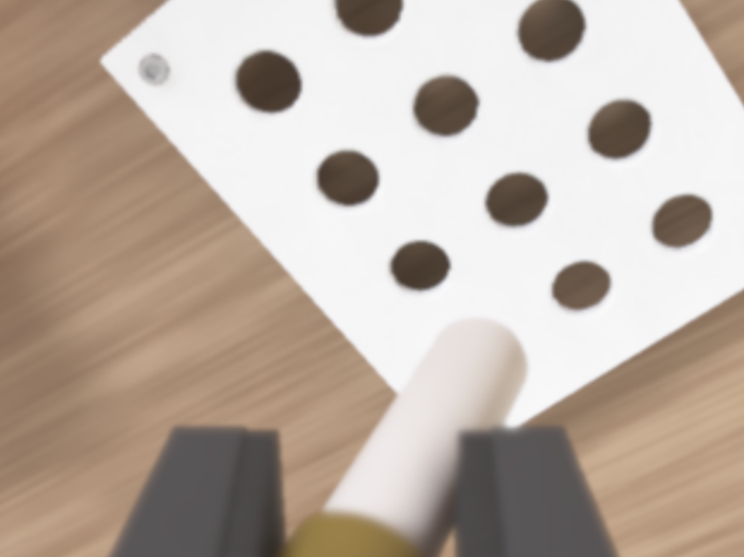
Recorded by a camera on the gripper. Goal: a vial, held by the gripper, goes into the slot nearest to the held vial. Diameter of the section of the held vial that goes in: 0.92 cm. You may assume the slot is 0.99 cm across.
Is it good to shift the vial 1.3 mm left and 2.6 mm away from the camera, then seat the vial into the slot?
No. Swing the vial's rear end 20° right, pivoting on its tip. Then make that move, and slide it straight in.
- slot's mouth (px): (446, 109)
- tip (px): (483, 356)
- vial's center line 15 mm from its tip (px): (431, 446)
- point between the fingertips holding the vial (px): (369, 483)
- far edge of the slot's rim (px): (450, 142)
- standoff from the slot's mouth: 76.4 mm
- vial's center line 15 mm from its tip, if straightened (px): (493, 449)
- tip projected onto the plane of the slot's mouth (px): (453, 91)
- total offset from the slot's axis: 2.9 mm
